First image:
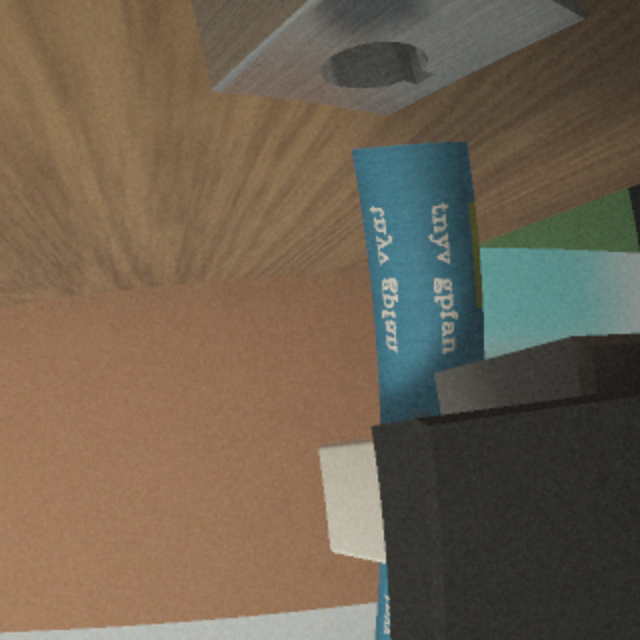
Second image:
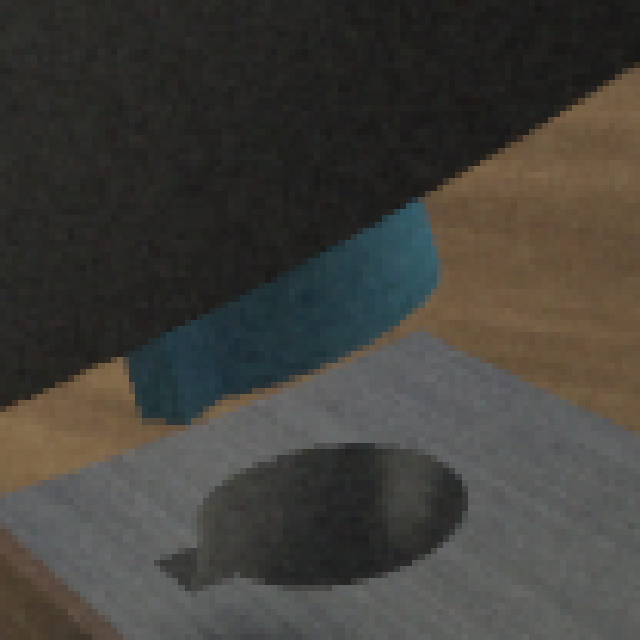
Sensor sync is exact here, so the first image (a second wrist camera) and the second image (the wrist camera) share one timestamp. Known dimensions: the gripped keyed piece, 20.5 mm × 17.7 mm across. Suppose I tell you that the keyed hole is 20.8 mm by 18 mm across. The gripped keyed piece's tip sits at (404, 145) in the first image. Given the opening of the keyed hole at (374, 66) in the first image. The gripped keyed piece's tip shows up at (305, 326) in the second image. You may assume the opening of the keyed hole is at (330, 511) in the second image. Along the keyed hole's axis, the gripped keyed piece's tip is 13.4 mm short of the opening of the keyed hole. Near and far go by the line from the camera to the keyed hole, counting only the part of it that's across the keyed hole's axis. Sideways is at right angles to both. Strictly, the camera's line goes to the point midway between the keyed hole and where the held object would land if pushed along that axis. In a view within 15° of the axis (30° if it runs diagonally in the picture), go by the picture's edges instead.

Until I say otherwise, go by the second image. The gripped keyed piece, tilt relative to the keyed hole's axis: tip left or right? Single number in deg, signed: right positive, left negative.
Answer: 16

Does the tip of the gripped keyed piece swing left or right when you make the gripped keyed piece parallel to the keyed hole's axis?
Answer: Left

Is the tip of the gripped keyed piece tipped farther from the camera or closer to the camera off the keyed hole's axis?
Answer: Closer

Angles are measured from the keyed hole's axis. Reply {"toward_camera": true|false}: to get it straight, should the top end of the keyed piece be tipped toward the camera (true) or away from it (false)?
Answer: {"toward_camera": true}

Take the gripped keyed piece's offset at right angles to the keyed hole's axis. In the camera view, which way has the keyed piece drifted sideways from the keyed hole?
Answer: To the left

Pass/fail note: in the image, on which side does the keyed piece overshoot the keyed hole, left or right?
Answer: Left

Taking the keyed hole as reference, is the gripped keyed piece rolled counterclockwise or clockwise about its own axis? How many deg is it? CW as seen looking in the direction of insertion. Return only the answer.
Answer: Counterclockwise, 8 deg

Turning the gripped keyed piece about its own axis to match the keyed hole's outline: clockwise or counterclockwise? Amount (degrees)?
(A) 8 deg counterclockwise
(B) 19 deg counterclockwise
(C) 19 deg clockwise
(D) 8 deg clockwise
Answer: D
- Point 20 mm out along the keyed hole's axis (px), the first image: (402, 183)
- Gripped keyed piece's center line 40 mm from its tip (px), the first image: (427, 385)
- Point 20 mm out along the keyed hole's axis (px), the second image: (340, 207)
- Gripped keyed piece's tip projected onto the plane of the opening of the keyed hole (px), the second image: (296, 525)
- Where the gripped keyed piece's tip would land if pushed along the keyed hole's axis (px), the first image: (385, 69)
